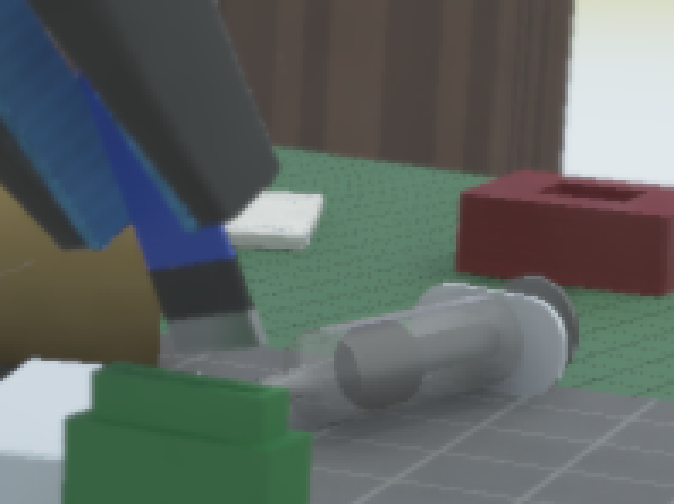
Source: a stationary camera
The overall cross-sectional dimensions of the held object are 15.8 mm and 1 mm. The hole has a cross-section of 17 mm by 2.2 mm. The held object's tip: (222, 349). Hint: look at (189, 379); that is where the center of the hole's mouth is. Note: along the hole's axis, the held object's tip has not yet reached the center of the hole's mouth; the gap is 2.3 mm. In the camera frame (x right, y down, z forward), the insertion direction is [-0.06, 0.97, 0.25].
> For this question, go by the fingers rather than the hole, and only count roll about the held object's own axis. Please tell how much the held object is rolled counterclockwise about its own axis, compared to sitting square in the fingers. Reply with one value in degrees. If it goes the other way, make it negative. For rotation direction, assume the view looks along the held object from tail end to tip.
-1.6

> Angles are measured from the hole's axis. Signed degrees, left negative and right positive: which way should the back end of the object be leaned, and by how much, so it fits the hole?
+21.9°

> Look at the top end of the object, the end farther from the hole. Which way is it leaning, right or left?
Left

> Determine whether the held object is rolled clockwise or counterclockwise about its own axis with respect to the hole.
Clockwise

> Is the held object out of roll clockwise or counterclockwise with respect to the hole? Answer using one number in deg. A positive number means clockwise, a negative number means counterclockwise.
24.8

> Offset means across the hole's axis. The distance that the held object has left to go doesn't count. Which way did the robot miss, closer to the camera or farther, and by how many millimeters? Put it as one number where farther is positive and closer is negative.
+5.3 mm

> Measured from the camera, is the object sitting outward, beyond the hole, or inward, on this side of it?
Outward

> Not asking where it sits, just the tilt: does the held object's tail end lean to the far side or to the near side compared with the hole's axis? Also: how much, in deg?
Far side, 1.9 degrees
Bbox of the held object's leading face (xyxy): [178, 343, 268, 355]
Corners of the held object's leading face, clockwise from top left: (178, 355), (185, 352), (268, 343), (261, 347)
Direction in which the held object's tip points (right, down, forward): [0.32, 0.92, 0.23]
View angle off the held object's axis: 80.7 degrees
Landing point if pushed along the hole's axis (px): (221, 370)
